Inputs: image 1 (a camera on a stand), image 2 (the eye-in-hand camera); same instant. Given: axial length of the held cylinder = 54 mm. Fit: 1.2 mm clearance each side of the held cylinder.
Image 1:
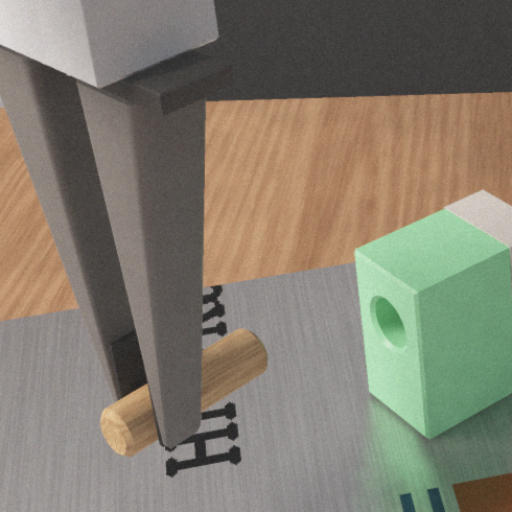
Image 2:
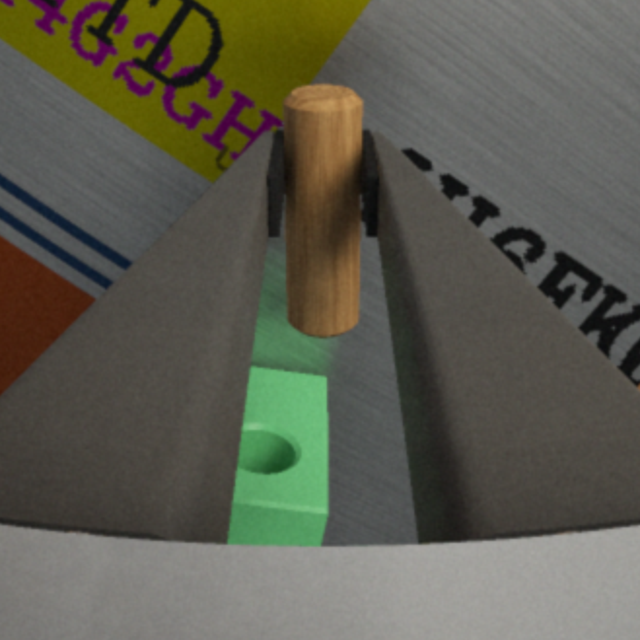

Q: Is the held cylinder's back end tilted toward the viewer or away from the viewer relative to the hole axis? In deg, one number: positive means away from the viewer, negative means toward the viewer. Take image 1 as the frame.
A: -7
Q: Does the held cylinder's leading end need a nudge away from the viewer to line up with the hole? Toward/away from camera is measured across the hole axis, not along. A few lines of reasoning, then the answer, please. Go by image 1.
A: Image 1: leading end at (254, 348), hole at (388, 324)
Image 2: leading end at (322, 323), hole at (261, 447)
Let g be the gap along the axis, d the offset away from image 1's camera, and s the offset downward in image 1
s ≈ -12.0 mm
In image 1 it looks 41.2 mm out along the axis: 0.9 g + 0.44 d + 0.01 s = 41.2
In image 2 it looks 9.3 mm across the axis (right is positive): 0.75 d - 0.66 s = 9.3
Solving: g = 45.0 mm, d = 1.8 mm
Answer: no
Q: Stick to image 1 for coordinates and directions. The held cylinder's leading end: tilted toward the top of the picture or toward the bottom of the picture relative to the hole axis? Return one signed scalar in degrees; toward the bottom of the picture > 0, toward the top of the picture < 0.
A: -6
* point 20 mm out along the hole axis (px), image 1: (338, 349)
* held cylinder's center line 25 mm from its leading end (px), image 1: (191, 387)
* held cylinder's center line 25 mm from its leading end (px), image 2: (322, 222)
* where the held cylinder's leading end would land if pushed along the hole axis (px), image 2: (294, 472)
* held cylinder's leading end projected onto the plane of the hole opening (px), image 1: (370, 293)
